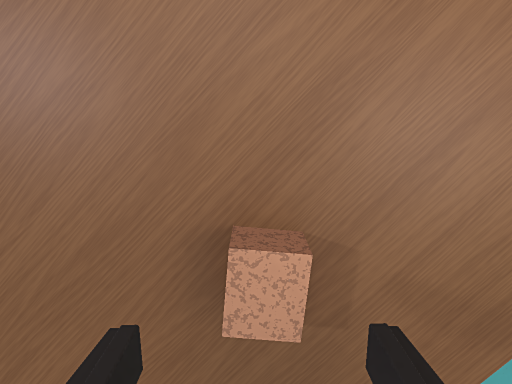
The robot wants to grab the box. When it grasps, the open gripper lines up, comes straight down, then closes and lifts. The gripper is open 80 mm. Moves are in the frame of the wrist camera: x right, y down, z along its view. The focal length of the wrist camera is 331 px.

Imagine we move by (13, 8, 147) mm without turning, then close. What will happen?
It's held firmly, and lifts cleanly.
